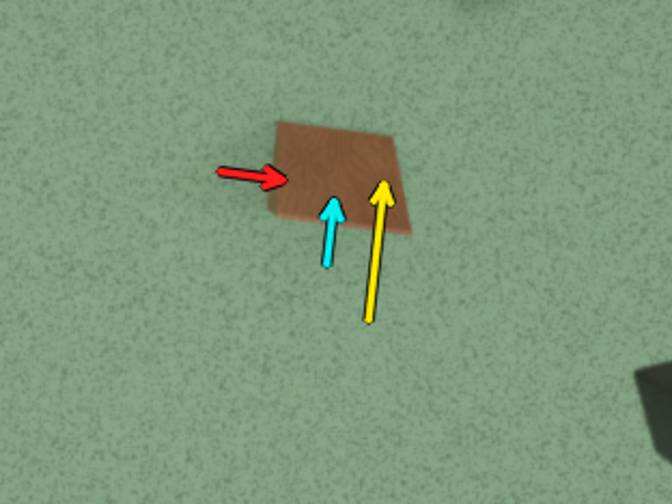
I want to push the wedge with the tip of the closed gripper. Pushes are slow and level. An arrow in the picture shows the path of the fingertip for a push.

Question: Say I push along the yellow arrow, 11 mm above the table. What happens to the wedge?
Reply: It slides, and turns counterclockwise by about 25° (seen from above).
